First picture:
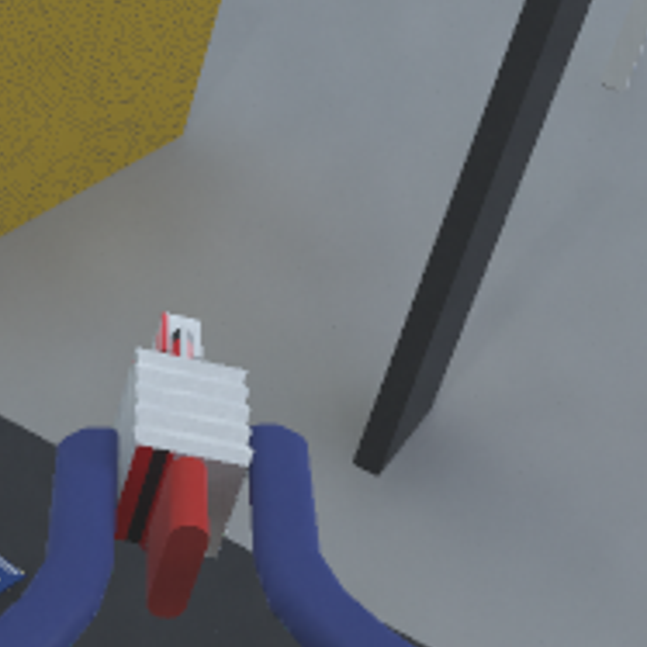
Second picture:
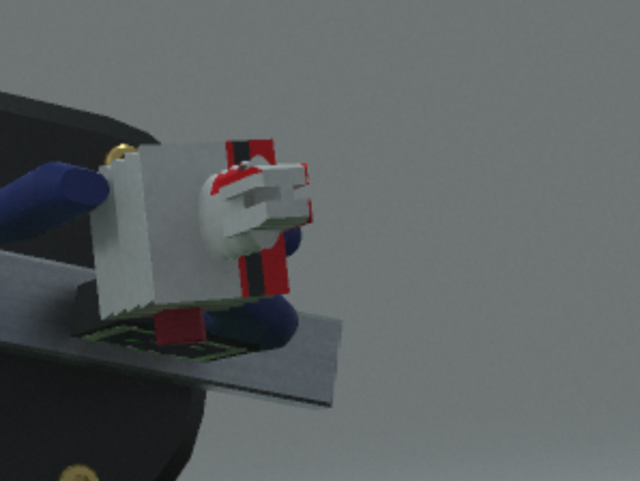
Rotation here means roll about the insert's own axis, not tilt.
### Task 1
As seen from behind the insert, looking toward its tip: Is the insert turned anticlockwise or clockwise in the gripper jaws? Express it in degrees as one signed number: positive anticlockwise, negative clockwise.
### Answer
-15.1
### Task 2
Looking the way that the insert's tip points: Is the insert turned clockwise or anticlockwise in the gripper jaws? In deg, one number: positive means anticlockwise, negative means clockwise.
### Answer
-15.1
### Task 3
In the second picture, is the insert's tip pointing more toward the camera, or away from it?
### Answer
toward
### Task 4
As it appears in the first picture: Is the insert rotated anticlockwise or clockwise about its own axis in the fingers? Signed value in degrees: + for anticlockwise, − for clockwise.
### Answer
-15.1
